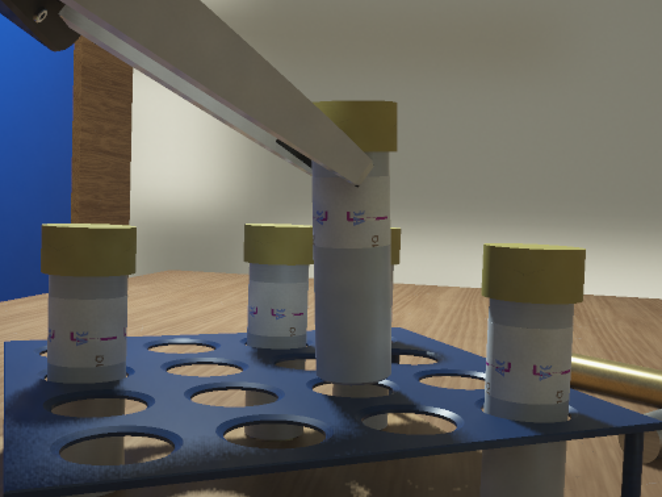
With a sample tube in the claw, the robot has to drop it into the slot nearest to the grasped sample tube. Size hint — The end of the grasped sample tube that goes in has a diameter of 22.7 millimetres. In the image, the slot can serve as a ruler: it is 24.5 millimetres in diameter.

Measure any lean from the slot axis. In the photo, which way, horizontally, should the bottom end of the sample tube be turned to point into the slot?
Left
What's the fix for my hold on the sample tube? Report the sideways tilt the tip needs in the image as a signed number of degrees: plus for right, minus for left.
-3°
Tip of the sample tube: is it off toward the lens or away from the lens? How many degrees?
Away from the lens, 3°
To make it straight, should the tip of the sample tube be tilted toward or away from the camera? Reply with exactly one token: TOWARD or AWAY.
TOWARD
